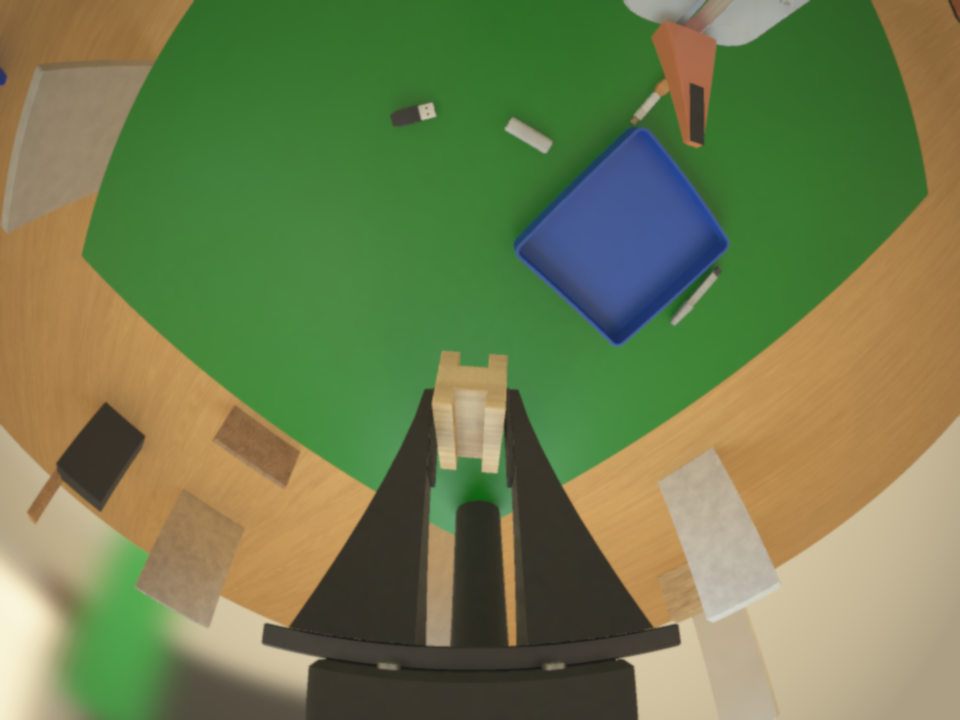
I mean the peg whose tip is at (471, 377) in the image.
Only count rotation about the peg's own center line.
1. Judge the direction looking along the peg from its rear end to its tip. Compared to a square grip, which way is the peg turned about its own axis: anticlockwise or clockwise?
anticlockwise
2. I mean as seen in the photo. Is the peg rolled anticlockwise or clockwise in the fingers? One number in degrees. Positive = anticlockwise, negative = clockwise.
-5
